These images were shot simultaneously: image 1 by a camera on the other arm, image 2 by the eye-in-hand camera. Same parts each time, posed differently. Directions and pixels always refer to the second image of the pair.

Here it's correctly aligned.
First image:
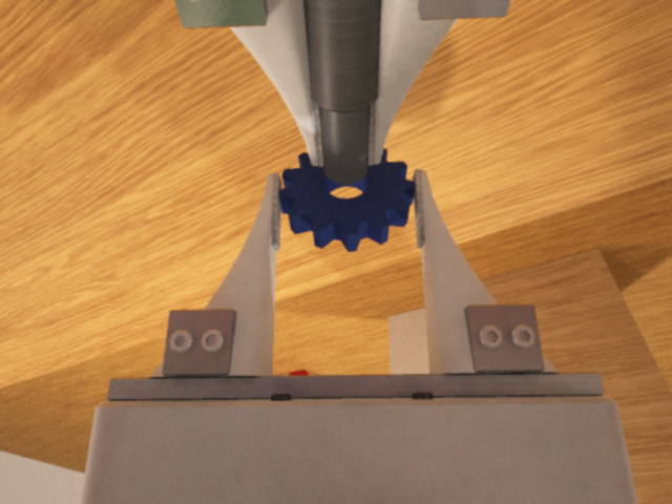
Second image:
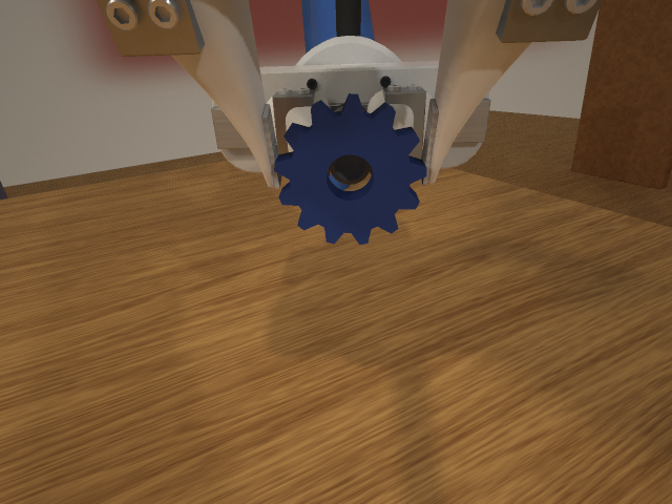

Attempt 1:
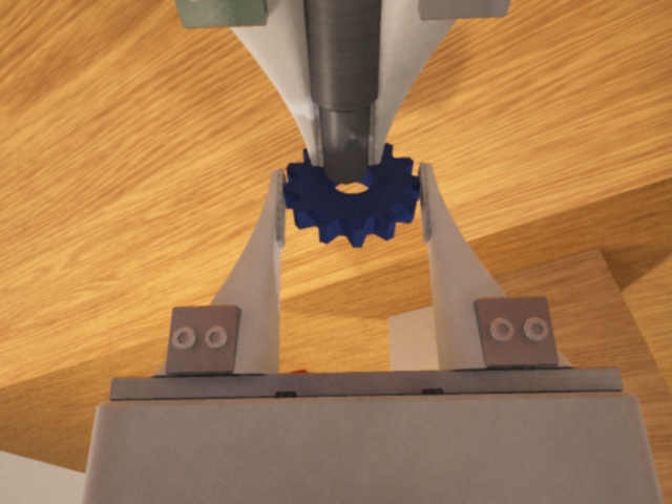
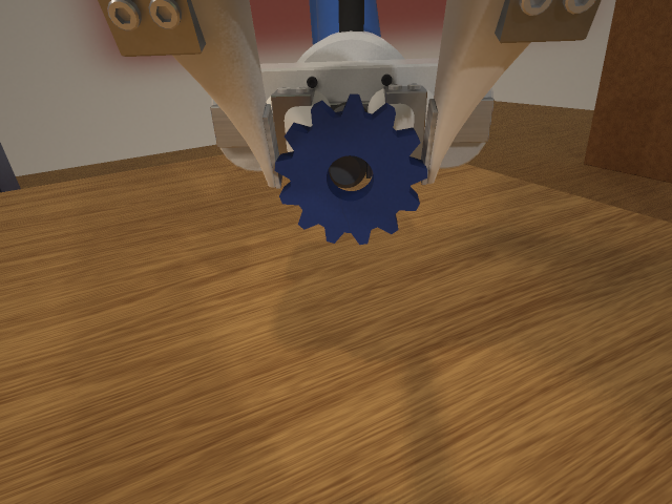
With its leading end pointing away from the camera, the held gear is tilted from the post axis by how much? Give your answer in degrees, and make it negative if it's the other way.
0
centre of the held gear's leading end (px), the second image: (351,170)

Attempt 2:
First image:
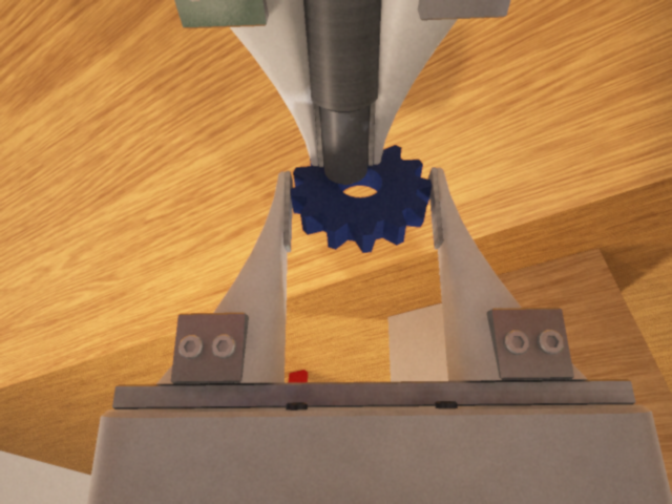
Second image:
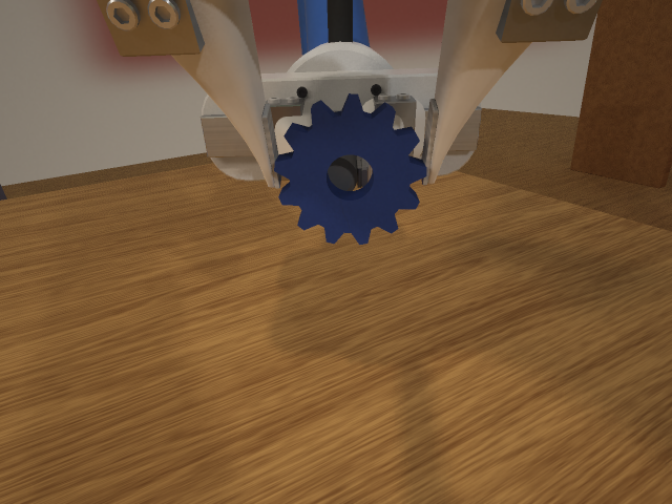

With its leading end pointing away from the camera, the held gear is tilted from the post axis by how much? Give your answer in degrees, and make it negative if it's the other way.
0
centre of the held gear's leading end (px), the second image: (349,169)

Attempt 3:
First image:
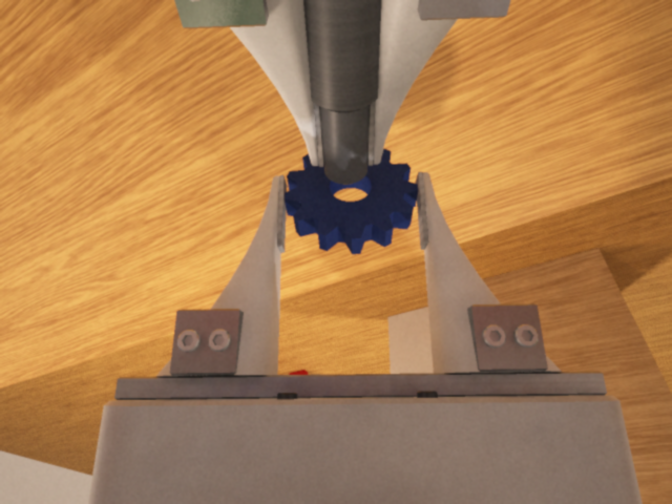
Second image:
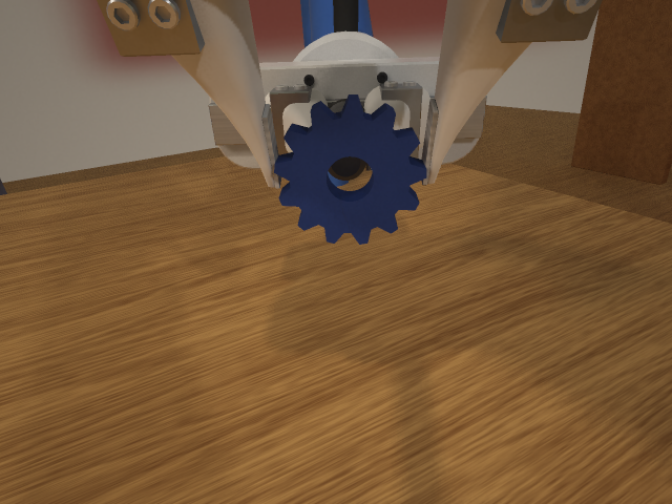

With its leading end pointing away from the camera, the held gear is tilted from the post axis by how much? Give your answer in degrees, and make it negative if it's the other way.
-2
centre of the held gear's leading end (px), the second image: (349,170)

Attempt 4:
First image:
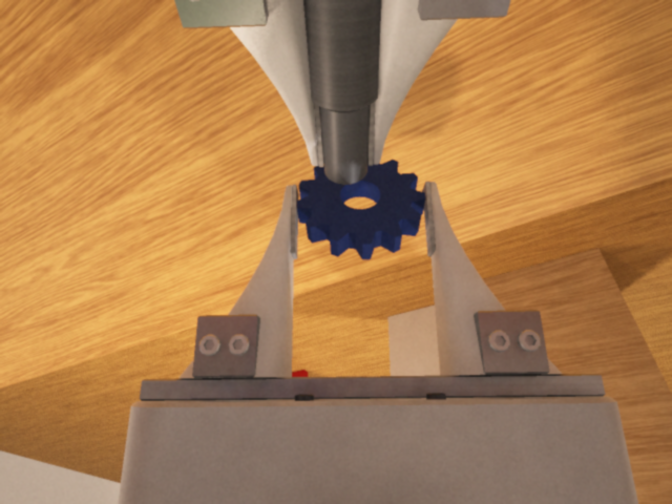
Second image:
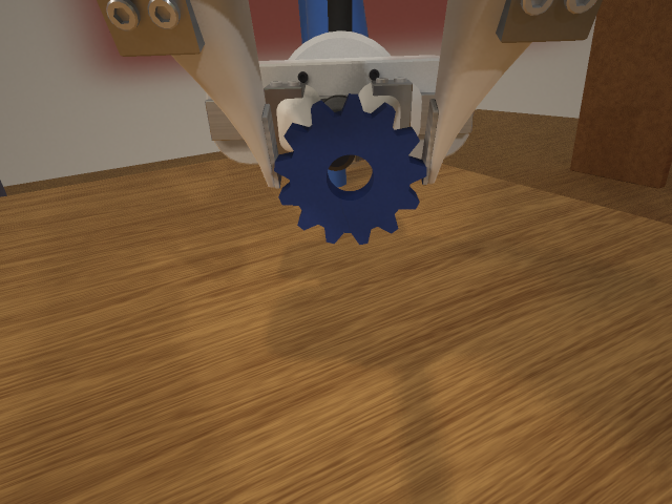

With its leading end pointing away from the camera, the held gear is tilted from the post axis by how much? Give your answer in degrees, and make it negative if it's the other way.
0
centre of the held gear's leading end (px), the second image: (349,169)
